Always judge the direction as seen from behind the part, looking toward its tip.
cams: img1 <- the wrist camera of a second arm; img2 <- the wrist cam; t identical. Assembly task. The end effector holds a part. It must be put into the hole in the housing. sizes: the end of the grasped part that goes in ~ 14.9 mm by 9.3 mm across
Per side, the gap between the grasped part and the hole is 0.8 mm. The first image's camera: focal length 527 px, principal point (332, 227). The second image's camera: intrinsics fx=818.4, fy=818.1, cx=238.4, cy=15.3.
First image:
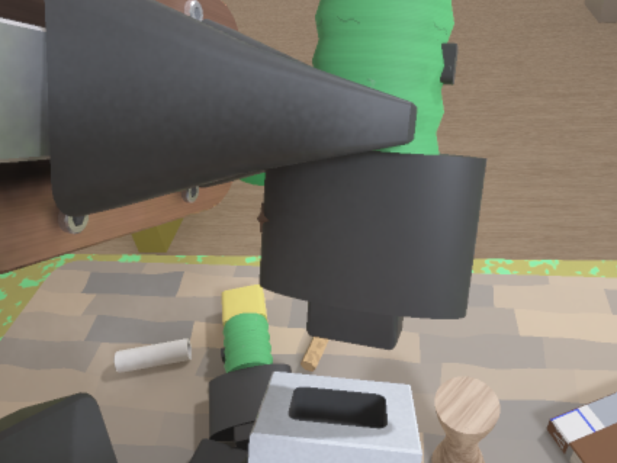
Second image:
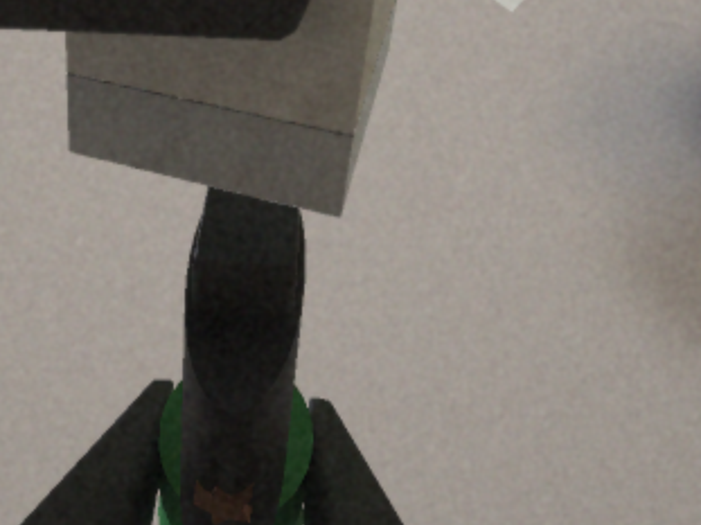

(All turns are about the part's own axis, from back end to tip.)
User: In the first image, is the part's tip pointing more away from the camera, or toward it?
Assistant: away
